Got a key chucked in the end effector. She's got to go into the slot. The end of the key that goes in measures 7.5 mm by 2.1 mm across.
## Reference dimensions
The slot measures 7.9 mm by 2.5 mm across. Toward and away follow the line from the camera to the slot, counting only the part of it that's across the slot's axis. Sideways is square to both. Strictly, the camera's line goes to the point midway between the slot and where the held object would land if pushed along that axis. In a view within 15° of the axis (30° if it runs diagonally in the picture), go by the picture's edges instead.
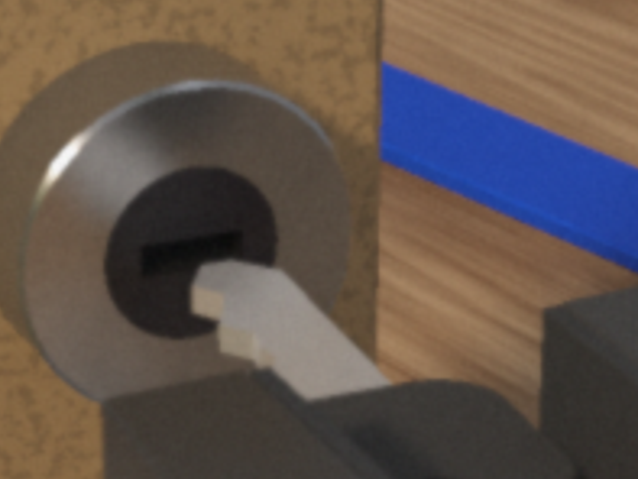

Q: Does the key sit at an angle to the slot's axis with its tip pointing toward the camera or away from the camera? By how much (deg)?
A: 2 degrees away
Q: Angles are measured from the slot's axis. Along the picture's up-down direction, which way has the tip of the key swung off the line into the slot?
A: Upward
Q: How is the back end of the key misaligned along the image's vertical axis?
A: Tilted down
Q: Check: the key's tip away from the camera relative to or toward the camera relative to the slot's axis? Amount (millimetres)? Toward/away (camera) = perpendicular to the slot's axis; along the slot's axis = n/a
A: 0.6 mm away
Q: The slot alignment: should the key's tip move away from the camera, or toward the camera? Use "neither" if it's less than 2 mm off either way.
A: neither
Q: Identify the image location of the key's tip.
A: (216, 276)
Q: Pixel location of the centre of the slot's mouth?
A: (191, 253)
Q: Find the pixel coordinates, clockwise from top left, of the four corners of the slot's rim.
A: (139, 245), (242, 229), (242, 261), (140, 278)
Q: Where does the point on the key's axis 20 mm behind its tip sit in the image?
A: (324, 391)
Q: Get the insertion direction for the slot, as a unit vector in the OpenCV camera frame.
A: [-0.50, -0.44, 0.74]
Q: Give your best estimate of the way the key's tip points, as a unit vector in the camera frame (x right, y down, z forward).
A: [-0.47, -0.45, 0.76]
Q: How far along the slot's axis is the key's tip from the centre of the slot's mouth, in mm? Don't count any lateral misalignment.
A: 3.5 mm
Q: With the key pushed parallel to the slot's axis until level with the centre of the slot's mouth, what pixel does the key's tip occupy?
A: (197, 257)
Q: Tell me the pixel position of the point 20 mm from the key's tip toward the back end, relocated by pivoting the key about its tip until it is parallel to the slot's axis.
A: (335, 389)
